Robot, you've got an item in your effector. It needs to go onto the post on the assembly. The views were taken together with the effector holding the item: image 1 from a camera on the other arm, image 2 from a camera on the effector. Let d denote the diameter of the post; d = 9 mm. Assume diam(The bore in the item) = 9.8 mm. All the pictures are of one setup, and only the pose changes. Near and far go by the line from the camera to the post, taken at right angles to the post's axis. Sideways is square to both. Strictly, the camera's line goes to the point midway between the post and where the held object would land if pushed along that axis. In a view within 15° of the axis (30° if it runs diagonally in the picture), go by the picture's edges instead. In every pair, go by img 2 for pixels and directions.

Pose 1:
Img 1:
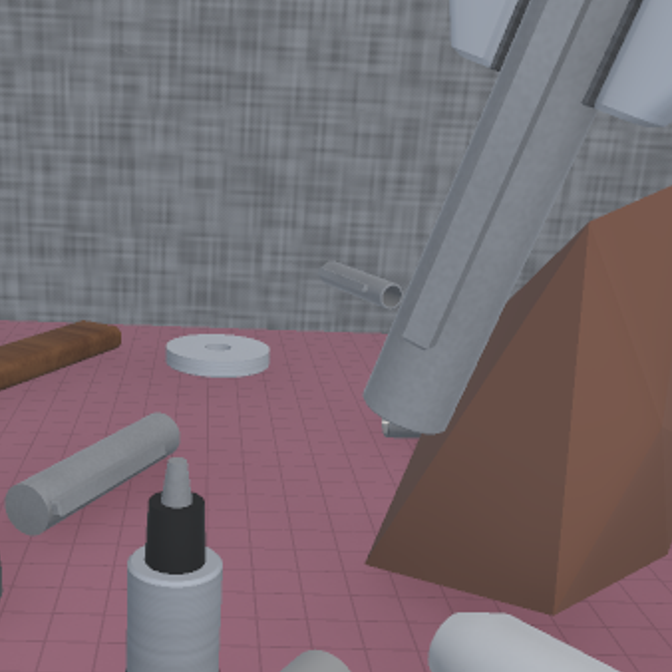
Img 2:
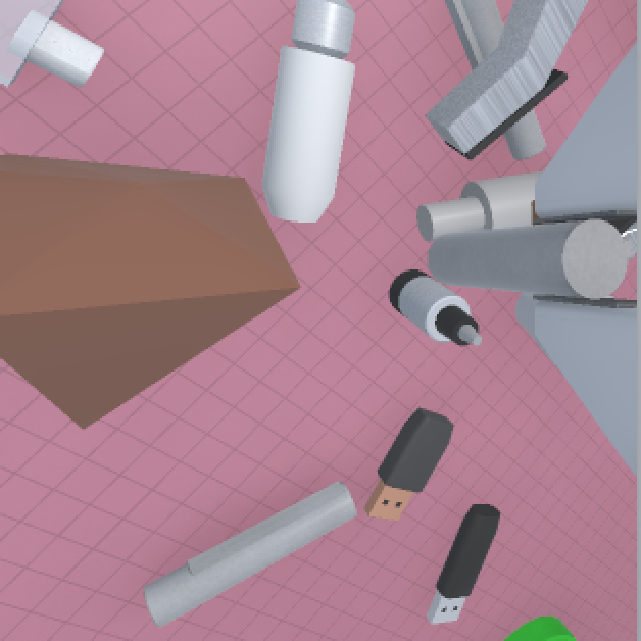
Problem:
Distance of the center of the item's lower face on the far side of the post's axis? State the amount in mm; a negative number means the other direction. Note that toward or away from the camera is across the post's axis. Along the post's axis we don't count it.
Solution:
-27.9

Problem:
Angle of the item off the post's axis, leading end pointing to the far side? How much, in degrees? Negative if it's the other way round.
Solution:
14

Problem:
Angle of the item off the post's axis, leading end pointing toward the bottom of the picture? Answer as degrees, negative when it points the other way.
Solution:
10
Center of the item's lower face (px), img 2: (451, 259)

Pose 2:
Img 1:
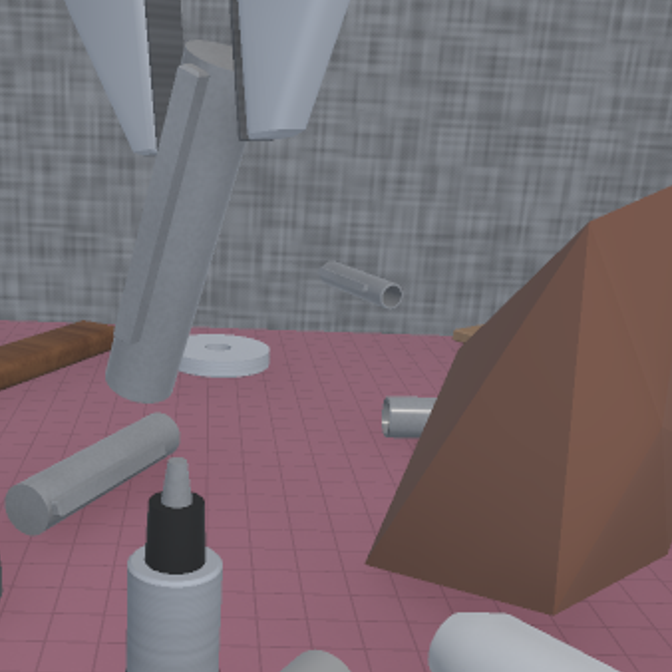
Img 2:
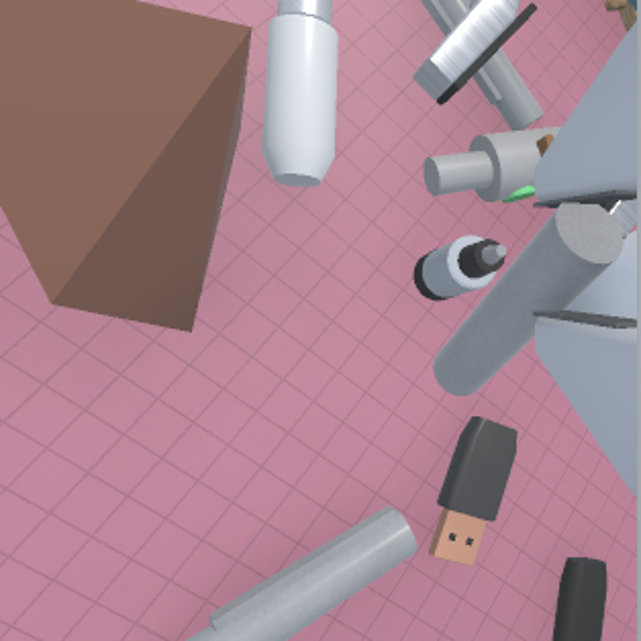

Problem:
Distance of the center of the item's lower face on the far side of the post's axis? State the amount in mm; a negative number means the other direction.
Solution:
-17.9

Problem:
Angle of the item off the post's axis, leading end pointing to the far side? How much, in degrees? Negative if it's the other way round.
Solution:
-5

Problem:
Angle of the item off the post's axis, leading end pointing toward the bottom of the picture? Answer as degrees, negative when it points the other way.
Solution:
21
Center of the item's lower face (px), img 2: (459, 370)

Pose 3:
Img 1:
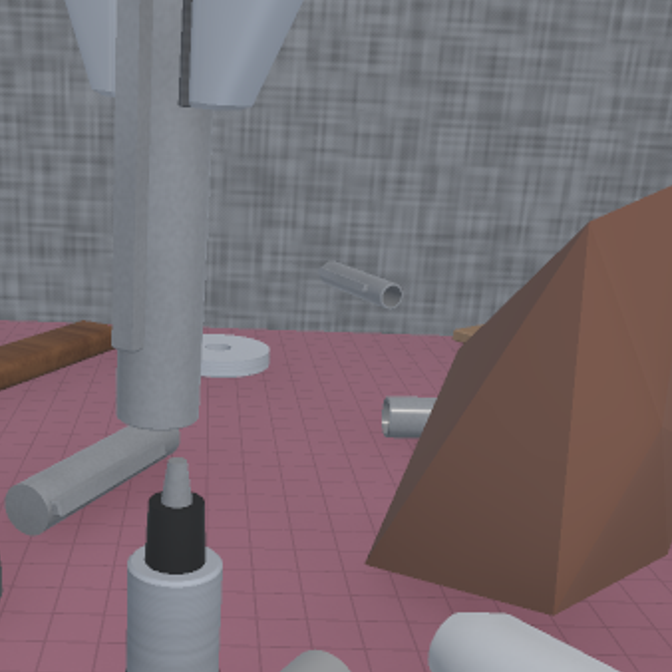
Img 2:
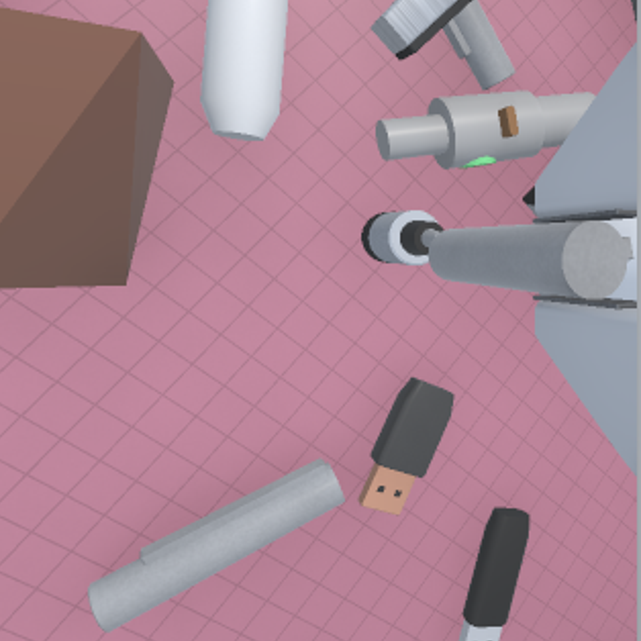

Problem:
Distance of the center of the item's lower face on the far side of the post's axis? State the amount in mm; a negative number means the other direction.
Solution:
0.9

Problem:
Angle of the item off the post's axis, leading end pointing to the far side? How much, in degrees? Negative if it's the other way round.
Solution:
0

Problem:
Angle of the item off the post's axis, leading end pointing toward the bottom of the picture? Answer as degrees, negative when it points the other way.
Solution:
1
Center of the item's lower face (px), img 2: (452, 254)

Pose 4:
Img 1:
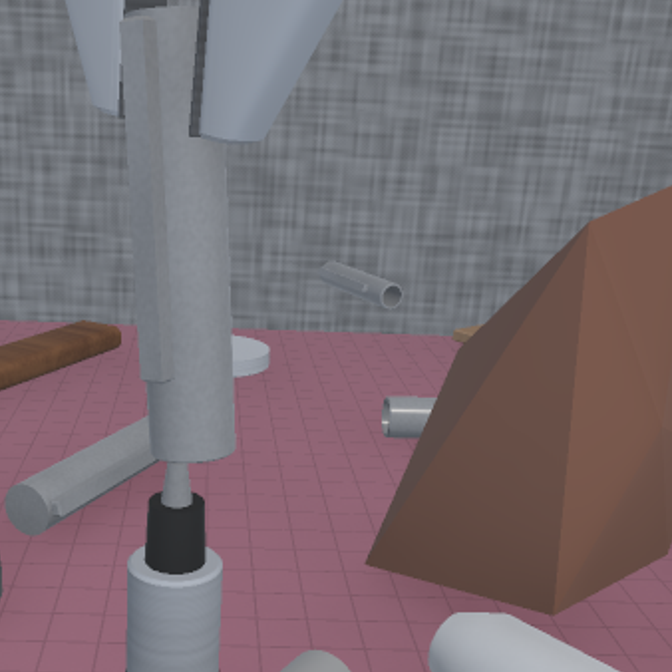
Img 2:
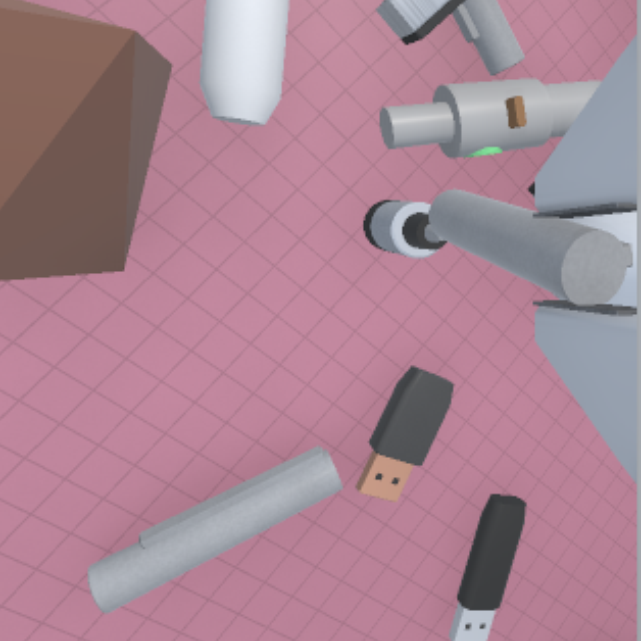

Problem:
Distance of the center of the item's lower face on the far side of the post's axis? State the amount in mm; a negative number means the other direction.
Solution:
0.6

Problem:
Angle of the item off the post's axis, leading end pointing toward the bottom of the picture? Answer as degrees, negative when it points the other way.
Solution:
-6
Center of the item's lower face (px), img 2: (453, 215)

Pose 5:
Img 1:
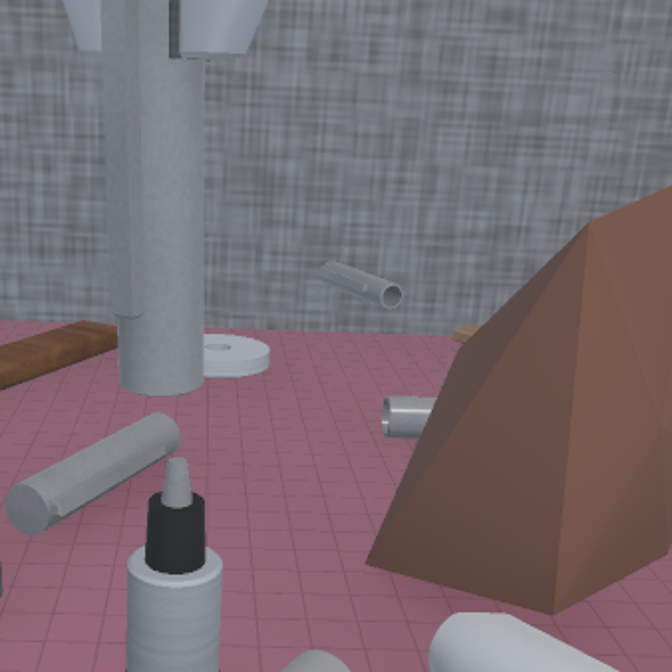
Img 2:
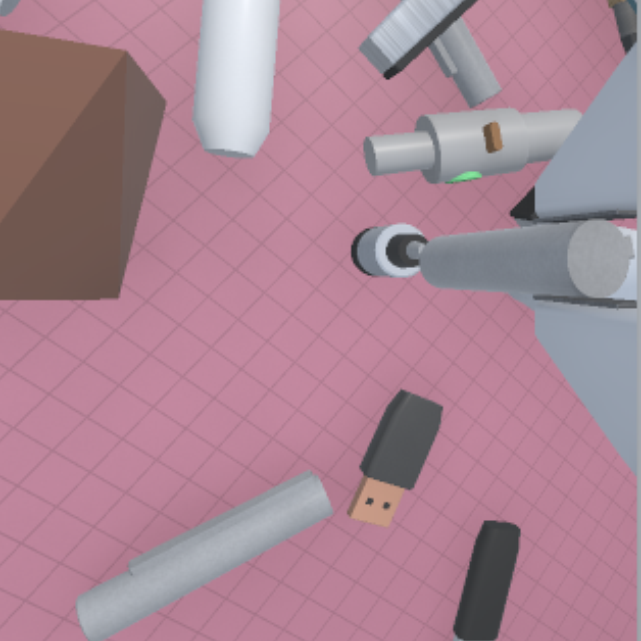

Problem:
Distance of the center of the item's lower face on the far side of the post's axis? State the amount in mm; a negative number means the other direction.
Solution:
0.8

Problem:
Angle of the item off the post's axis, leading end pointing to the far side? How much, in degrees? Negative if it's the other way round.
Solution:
-3

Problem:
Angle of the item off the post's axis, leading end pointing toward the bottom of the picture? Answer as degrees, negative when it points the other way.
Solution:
1
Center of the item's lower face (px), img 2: (443, 262)

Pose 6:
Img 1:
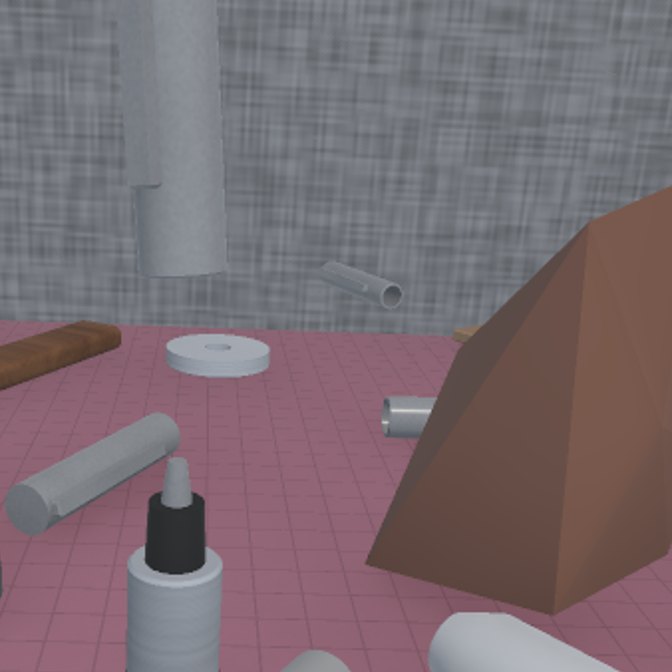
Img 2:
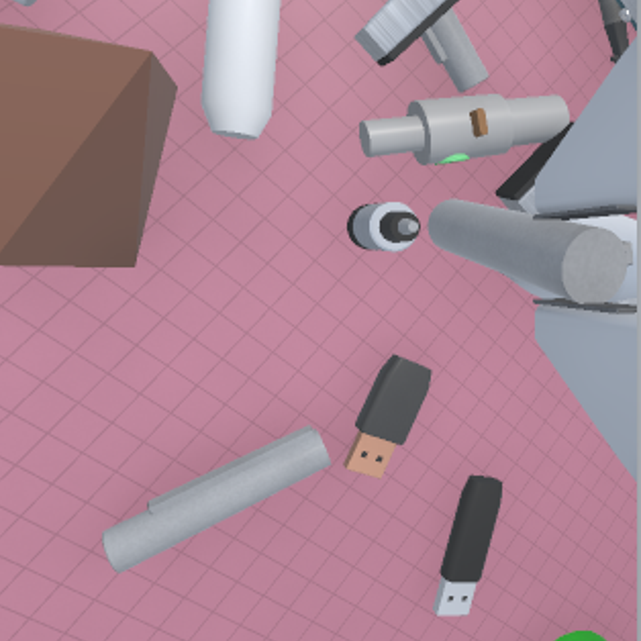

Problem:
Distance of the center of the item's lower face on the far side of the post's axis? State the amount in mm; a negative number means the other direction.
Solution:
-0.1

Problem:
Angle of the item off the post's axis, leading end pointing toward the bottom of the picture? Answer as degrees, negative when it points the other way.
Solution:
-7
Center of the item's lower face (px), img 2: (452, 225)
